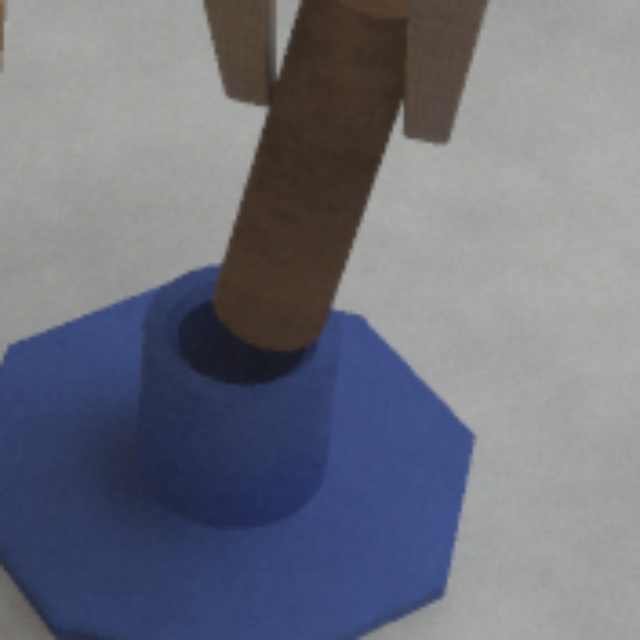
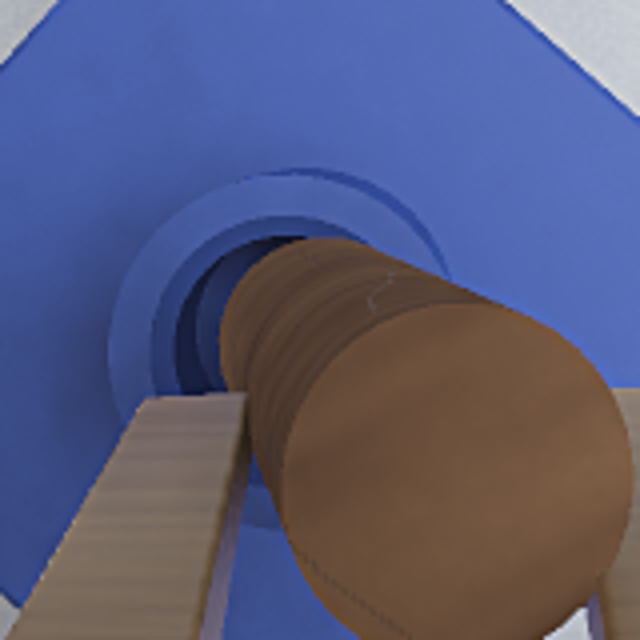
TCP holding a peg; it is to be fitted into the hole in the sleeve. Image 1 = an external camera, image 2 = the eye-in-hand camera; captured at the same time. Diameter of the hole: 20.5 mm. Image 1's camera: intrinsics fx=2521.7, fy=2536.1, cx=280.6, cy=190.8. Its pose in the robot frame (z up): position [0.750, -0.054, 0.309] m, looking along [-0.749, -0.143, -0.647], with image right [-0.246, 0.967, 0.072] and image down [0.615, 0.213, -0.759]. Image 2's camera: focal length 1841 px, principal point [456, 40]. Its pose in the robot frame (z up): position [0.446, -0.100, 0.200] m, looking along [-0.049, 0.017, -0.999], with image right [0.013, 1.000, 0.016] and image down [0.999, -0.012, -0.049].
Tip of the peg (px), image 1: [270, 307]
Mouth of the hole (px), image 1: [242, 330]
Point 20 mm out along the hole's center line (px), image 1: [250, 235]
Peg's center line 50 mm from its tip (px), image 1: [347, 67]
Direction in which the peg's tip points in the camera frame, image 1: [-0.23, 0.72, 0.66]
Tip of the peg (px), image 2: [324, 342]
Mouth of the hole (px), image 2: [285, 351]
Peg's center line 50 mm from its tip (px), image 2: [411, 431]
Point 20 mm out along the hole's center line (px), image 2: [265, 382]
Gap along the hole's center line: 5.0 mm
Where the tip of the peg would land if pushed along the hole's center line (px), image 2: [328, 336]
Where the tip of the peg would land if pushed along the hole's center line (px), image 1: [267, 330]
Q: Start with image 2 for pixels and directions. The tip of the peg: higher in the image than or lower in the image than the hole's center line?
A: Higher
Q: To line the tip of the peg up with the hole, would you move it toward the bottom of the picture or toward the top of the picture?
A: Down
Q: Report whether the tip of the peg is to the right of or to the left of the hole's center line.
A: Right
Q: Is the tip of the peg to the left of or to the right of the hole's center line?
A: Right
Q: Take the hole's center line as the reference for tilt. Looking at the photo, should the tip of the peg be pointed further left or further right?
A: It should be pointed further right.
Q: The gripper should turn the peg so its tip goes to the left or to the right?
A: So the tip goes to the right.
